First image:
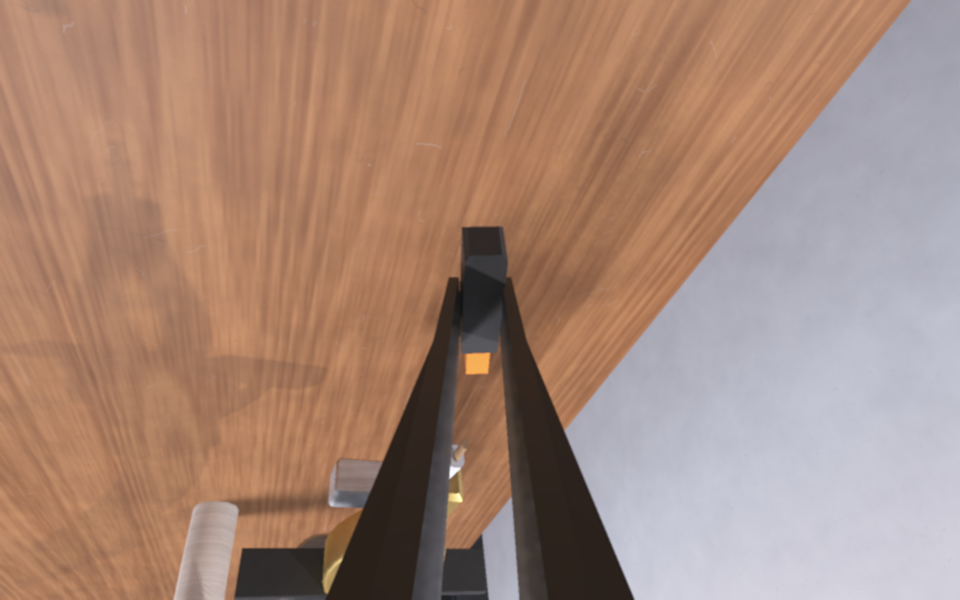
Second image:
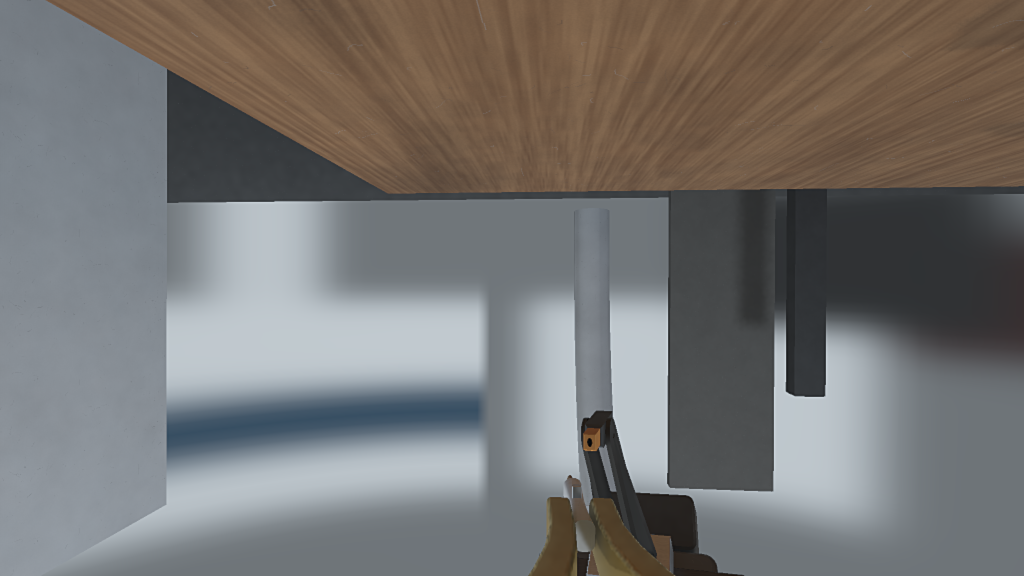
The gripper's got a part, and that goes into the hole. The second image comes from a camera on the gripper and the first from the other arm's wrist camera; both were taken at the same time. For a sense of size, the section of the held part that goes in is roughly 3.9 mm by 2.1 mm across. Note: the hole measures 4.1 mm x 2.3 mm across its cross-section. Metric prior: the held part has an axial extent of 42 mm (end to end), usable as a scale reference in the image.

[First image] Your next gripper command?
Tilt the part's tail end 17° right and 2° farther from the camera, pivoting on its tip. Shift the part 1.6 mm right and 0.7 mm farther from the camera. Then push it straight in.
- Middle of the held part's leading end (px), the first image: (465, 443)
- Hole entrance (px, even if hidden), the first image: (475, 362)
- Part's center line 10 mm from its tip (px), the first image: (455, 456)
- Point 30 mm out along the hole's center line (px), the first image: (471, 416)
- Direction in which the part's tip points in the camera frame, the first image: [0.34, -0.61, -0.71]
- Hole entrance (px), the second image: (589, 442)
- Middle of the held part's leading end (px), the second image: (569, 480)
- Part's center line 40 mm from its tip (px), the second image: (583, 532)
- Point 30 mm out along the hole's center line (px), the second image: (575, 462)
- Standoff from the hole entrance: 47.8 mm
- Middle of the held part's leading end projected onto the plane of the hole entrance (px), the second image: (593, 443)
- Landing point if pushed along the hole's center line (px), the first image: (469, 364)
